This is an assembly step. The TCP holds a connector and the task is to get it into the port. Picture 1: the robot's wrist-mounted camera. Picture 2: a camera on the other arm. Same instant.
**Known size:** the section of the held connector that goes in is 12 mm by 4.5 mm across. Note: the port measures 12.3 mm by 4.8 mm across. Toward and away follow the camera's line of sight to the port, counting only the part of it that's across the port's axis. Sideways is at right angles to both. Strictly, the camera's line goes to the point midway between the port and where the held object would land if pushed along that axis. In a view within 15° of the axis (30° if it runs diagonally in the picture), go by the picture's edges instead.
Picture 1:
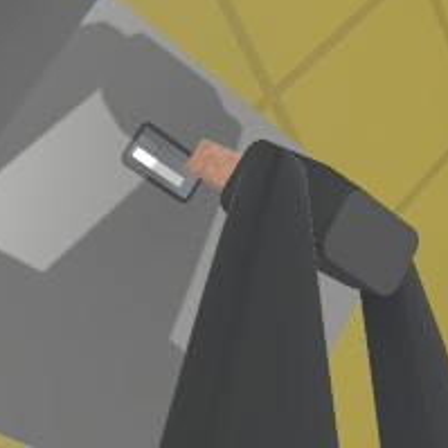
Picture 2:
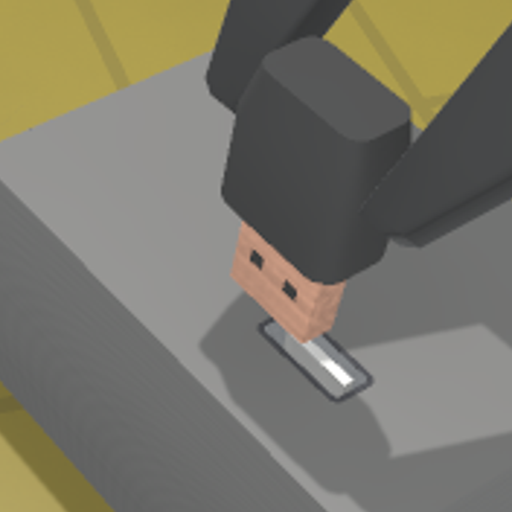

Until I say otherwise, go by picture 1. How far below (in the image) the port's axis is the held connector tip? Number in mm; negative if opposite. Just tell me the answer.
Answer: -2.2

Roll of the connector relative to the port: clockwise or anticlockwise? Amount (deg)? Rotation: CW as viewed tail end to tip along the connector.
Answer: anticlockwise, 1°

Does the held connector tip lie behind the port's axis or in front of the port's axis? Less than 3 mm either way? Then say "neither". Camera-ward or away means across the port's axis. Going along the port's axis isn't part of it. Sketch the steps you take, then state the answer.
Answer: Picture 1: tip at x=222, y=172, port at x=166, y=163
Picture 2: tip at x=280, y=302, port at x=314, y=353
Let g be the gap along the axis, d the offset away from picture 1's camera, and s the offset downward in picture 1
s ≈ -2.2 mm
In picture 1 it looks 7.3 mm out along the axis: 0.61 g + 0.79 d + 0.01 s = 7.3
In picture 2 it looks -4.9 mm across the axis (right is positive): -0.85 d + 0.52 s = -4.9
Solving: g = 6.3 mm, d = 4.4 mm
So: behind

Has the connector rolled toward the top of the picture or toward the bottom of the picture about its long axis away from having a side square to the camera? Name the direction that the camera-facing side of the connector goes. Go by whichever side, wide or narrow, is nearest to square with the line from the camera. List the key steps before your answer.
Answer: Across its tip, its midline runs from x=213, y=187 to x=231, y=157
Square to the camera, that would run from x=215, y=188 to x=230, y=156
So it's rolled about 7° toward the top of the picture
So: up

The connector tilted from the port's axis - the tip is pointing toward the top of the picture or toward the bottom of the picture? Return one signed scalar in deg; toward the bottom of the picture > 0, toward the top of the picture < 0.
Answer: 0

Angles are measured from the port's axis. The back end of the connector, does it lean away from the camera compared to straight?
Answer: No

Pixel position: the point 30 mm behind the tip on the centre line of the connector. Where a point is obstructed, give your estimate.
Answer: x=372, y=243

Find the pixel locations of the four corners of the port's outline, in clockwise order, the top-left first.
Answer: x=146, y=126, x=204, y=168, x=185, y=199, x=124, y=158

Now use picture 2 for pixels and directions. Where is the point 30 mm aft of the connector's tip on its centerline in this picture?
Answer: x=335, y=88

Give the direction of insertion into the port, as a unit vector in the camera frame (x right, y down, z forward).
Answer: [-0.01, 0.66, 0.75]

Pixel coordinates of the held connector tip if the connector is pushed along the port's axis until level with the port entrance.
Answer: x=271, y=340

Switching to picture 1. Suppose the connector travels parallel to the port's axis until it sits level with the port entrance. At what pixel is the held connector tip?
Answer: x=196, y=159

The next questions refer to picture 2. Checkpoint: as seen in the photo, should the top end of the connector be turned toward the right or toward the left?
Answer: left

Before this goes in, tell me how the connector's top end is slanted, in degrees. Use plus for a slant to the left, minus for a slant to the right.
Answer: -2°
